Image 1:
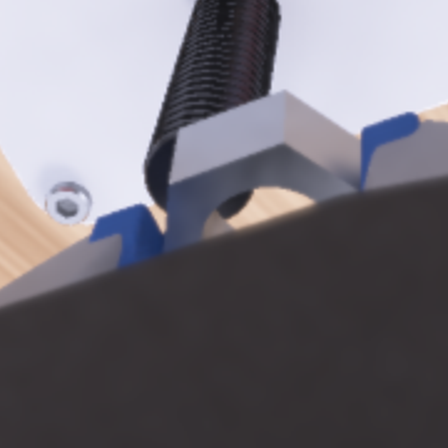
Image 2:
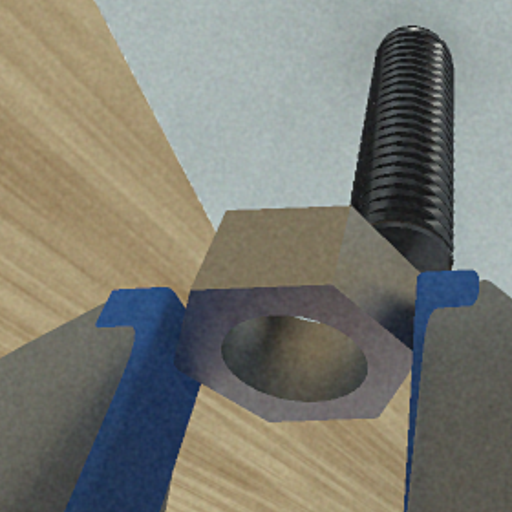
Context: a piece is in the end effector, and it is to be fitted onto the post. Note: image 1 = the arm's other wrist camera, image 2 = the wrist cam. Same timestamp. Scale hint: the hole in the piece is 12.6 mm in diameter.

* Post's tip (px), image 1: (199, 179)
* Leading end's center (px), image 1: (272, 185)
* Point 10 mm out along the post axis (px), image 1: (186, 234)
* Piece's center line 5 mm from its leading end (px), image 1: (270, 214)
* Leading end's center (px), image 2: (317, 281)
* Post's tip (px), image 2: (398, 265)
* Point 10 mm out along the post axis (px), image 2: (391, 339)
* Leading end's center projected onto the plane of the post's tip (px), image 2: (321, 258)
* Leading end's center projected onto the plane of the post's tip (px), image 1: (274, 168)
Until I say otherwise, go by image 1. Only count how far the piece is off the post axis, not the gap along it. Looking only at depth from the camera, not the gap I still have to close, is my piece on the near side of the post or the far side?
It's on the near side.
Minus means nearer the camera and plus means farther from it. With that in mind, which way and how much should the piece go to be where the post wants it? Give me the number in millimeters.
+2.8 mm
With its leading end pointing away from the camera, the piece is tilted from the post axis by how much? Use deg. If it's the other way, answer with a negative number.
0
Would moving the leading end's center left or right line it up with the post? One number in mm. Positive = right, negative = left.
-7.3
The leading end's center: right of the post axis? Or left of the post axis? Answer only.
Right
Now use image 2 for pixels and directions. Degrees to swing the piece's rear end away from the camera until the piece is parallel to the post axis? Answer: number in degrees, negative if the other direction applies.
1
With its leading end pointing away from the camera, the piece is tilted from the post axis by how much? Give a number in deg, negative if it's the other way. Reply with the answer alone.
1
